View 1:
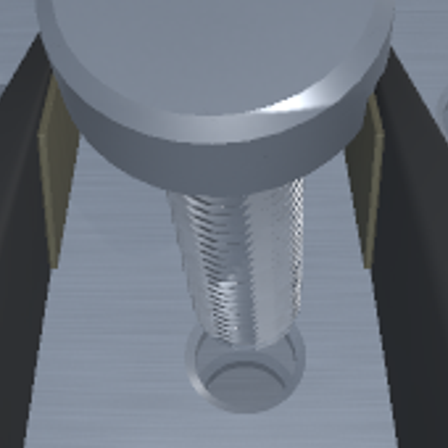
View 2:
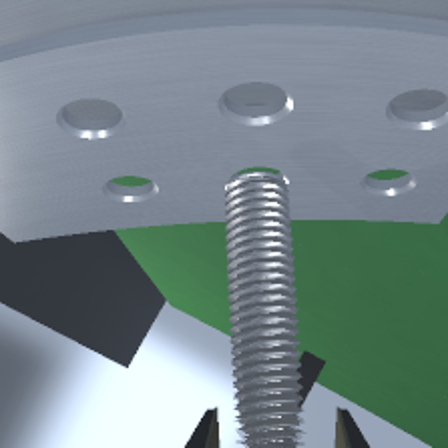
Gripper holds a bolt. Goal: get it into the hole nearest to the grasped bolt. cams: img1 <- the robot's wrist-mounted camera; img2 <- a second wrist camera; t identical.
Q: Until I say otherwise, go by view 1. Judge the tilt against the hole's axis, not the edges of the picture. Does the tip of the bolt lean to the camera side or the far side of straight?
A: It leans to the far side, by 2°.
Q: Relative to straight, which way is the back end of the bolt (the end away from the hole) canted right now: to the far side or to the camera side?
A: Camera side
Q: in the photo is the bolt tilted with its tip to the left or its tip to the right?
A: right
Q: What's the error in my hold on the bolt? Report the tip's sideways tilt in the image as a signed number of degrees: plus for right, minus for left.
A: 2°
